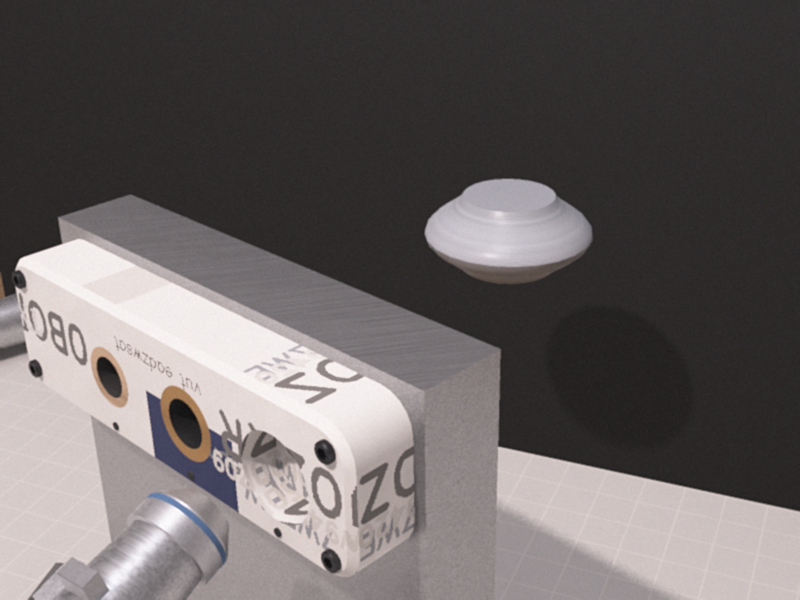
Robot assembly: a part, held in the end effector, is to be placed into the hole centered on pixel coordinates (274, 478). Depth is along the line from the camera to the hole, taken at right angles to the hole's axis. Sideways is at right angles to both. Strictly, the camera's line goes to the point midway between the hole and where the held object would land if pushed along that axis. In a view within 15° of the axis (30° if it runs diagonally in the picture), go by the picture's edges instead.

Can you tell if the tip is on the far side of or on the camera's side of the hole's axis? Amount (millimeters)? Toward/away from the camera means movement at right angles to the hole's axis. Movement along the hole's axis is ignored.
far side, 14.0 mm

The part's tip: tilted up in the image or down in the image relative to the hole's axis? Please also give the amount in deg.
up, 18 deg

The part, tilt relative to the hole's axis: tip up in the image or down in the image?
up
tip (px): [204, 509]
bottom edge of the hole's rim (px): [298, 524]
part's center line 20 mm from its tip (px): [134, 587]
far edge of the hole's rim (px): [251, 490]
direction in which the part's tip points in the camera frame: [0.56, -0.62, 0.55]
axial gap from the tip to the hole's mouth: 8.7 mm
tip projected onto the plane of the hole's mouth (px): [240, 489]
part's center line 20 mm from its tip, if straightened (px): [117, 557]
